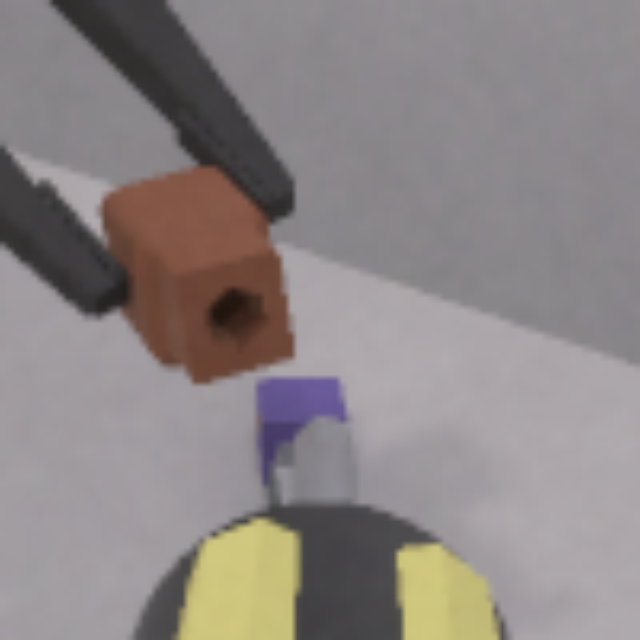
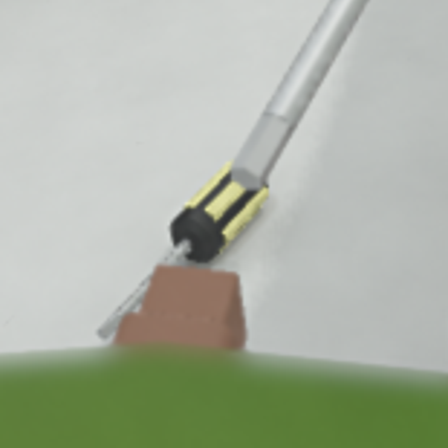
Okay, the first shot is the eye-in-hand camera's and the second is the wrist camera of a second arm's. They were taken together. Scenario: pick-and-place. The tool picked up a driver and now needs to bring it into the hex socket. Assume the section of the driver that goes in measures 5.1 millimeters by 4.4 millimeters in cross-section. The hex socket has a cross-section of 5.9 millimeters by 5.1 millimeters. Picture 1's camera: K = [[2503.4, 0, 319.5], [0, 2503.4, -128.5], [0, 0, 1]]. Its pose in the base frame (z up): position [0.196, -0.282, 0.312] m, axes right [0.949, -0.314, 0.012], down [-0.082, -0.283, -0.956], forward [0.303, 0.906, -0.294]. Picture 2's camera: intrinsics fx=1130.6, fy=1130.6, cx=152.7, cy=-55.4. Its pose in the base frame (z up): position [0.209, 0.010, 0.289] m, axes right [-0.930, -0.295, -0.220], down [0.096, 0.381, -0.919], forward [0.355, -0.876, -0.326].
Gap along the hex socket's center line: 23.9 mm
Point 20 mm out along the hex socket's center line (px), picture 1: (305, 398)
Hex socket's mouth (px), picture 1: (236, 317)
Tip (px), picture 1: (325, 444)
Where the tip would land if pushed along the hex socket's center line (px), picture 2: (203, 317)
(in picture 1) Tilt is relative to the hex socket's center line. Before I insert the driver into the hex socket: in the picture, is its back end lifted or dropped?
Lifted
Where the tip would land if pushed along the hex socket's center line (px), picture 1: (241, 343)
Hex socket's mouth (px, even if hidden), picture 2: (201, 302)
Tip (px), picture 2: (244, 180)
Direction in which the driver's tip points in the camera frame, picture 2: [-0.49, 0.64, -0.59]
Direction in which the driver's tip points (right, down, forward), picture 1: [0.01, -0.01, 1.00]
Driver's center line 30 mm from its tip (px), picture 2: (334, 26)
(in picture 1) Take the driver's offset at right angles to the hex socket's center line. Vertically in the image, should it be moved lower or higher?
Higher
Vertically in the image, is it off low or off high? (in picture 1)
Low
